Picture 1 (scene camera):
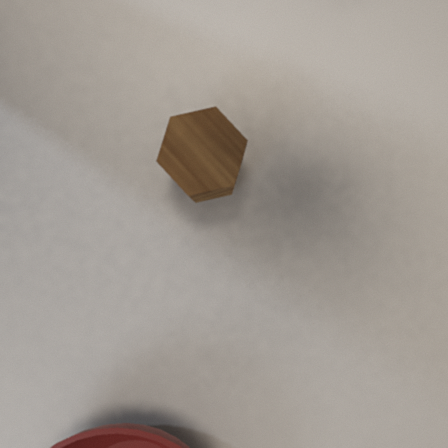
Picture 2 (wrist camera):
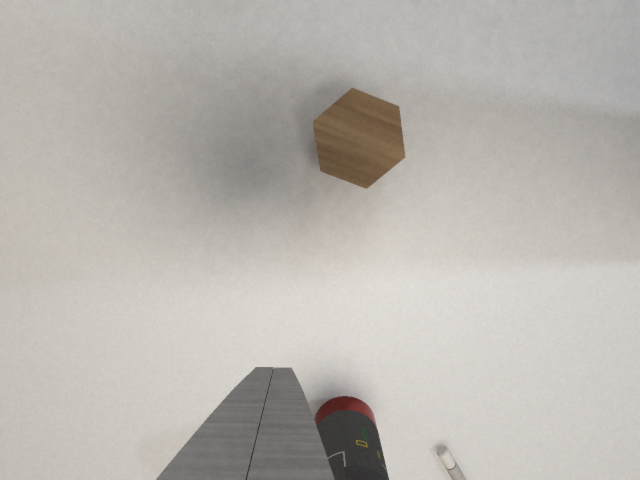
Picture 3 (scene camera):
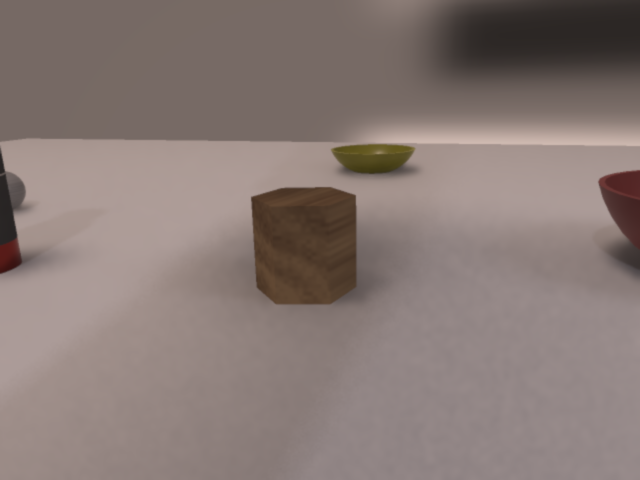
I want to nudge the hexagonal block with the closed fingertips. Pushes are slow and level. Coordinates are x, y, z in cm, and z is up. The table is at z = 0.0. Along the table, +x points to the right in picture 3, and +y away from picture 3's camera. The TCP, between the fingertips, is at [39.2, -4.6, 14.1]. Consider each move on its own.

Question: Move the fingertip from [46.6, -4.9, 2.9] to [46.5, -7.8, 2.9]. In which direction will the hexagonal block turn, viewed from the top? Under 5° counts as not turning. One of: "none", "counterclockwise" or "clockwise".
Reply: clockwise

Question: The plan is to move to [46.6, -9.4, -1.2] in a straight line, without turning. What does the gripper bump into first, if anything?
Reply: The hexagonal block

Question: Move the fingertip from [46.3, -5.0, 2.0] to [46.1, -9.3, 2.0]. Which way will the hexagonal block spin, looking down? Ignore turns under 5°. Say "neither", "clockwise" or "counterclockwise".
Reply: clockwise

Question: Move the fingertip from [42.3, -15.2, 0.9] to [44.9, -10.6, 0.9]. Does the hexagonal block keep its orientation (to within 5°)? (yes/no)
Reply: yes

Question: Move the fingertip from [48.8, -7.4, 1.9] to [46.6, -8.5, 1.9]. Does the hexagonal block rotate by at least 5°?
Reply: No

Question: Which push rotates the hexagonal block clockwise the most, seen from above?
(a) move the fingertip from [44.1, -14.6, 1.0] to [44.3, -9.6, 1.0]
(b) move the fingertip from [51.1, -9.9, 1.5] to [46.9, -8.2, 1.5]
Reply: (a)
